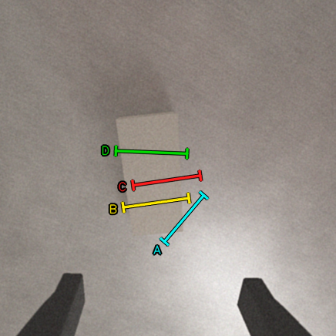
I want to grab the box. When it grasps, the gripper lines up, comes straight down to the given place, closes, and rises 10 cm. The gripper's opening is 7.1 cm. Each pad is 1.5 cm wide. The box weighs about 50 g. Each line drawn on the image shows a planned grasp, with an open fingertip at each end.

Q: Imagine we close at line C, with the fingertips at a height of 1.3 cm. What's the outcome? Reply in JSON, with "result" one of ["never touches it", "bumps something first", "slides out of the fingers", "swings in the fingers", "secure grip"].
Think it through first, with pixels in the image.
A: Open fingertips: (133, 185) and (200, 175)
Way in: a finger hits the box at (132, 198).
Answer: {"result": "bumps something first"}
